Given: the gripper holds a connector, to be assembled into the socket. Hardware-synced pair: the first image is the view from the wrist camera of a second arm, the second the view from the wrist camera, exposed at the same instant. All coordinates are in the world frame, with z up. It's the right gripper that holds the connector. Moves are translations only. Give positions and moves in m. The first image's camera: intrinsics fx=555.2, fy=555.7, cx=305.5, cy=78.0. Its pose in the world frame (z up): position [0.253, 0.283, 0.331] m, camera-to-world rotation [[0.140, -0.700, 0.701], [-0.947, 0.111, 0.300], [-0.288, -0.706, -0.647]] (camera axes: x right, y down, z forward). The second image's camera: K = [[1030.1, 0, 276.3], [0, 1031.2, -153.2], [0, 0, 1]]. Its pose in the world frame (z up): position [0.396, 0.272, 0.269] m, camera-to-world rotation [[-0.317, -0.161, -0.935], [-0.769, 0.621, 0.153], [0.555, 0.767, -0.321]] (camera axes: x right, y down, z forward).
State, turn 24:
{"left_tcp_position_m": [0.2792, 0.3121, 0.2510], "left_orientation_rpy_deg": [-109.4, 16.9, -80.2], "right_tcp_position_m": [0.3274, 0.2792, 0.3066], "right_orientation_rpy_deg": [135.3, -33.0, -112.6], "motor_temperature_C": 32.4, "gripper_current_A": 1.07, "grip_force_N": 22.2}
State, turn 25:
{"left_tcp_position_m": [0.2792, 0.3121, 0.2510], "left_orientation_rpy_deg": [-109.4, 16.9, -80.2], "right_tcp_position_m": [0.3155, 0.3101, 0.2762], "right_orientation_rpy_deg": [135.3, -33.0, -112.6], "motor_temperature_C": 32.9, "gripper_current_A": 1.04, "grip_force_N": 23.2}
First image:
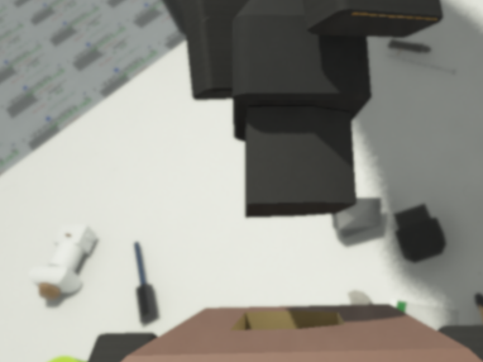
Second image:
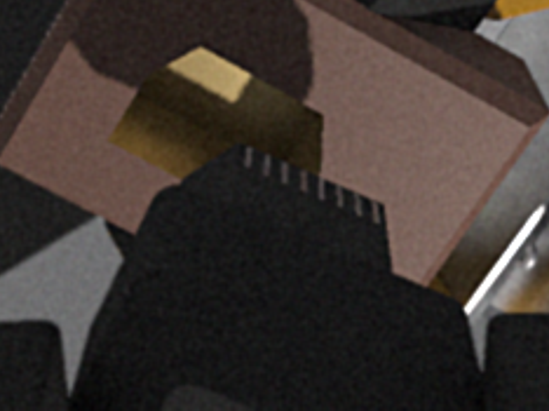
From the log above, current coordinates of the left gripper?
[0.2792, 0.3121, 0.2510]
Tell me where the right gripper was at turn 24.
[0.3274, 0.2792, 0.3066]
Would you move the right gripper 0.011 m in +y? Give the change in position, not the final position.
[0.0000, 0.0110, 0.0000]
